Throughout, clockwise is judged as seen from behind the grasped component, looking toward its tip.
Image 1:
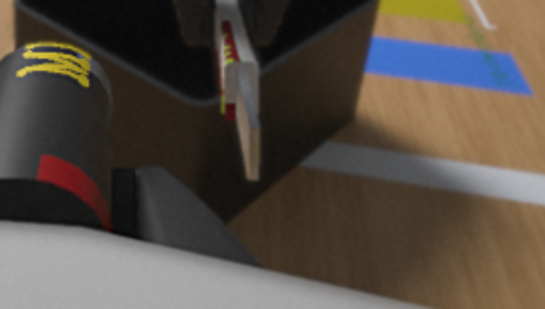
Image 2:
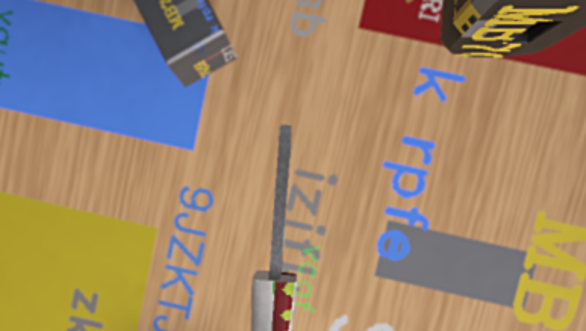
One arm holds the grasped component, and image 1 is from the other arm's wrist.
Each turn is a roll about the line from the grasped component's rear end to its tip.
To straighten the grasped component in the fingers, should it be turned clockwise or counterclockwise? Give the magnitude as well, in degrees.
Counterclockwise, 3°
